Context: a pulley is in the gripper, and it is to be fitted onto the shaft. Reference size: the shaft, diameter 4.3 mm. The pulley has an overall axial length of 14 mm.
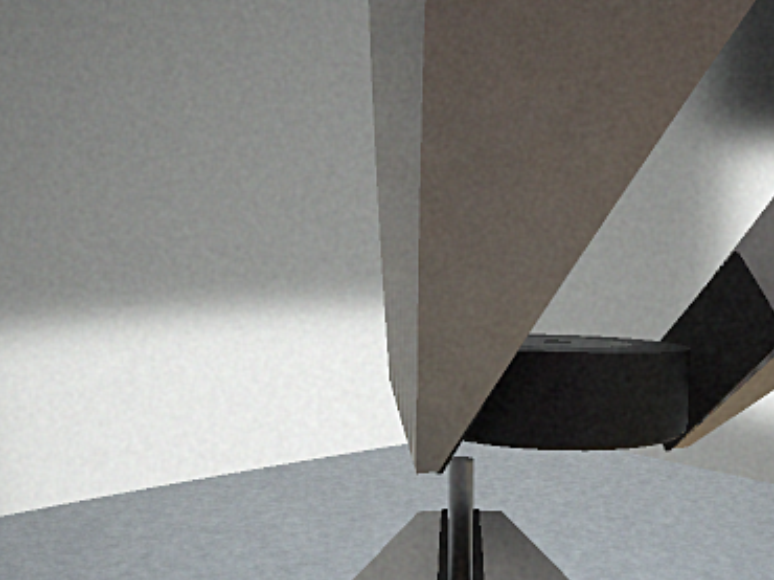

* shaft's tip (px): [461, 459]
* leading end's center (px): [554, 424]
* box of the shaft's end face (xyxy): [448, 456, 474, 462]
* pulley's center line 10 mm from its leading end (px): [556, 367]
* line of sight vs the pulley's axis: 80°
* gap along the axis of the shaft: 5 mm
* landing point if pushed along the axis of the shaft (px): [553, 452]

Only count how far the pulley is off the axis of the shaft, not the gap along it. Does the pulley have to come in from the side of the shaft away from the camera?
Yes

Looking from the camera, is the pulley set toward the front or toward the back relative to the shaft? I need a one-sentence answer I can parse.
It is set toward the back.
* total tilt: 0°
